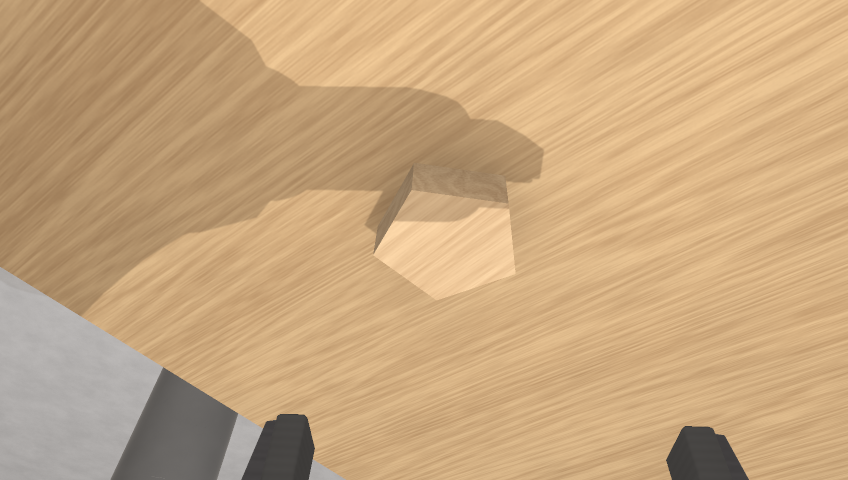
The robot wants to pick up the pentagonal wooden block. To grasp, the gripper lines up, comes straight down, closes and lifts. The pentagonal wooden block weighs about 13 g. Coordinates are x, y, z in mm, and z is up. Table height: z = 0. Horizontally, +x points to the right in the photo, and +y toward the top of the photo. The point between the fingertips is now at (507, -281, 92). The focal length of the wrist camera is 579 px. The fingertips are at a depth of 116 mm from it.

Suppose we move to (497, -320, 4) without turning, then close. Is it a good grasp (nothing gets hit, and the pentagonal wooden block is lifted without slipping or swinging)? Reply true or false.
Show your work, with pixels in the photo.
Open fingertips: (340, 271) and (541, 275)
Their height above the table: 4 mm
Way in: clear.
The fingers overlap it by 11 mm from their tips.
They only catch its edge, so the first finger pushes it aside.
Answer: false
